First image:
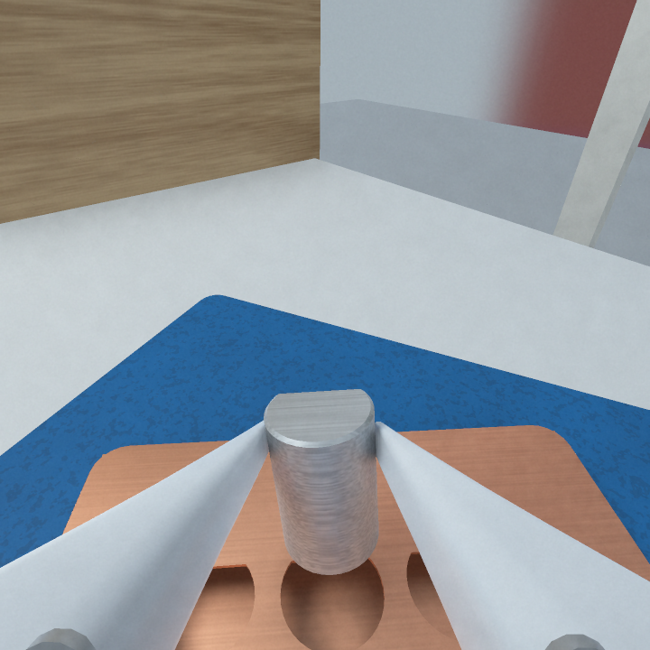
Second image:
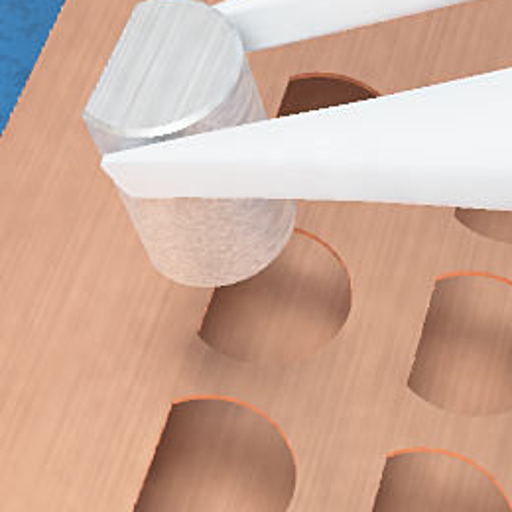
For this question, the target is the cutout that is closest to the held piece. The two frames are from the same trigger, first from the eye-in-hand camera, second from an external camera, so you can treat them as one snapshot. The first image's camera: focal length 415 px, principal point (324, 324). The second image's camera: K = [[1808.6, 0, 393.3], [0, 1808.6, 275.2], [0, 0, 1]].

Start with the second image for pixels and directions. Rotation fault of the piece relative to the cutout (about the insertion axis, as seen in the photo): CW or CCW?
CW
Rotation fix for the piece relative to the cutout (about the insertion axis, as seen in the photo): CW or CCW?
CCW
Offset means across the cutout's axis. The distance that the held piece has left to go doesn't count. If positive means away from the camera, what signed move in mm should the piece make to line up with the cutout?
-3 mm
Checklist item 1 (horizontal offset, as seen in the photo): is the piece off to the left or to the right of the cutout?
Left
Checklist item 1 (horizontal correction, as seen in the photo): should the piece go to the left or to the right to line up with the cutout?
Right
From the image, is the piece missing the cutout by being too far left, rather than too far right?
Yes
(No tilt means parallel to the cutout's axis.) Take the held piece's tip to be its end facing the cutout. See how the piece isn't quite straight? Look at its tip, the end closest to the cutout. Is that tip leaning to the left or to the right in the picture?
Right
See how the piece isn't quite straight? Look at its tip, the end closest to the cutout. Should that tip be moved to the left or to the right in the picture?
Left
